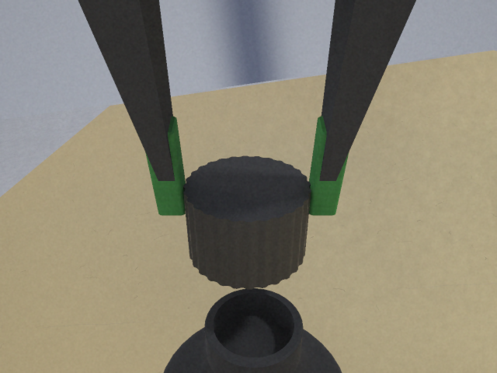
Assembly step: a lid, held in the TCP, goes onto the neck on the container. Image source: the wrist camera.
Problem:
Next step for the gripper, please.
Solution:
Shift the lid 2.5 mm to the right and 12.6 mm nearer to the camera. Then slide it straight on.
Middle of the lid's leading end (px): (247, 247)
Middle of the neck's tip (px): (253, 322)
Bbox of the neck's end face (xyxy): [206, 288, 301, 364]
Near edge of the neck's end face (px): (253, 364)
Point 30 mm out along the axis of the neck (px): (254, 258)
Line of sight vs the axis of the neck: 41 degrees
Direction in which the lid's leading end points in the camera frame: [0.00, 0.85, 0.53]
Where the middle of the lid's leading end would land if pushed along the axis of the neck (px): (247, 296)
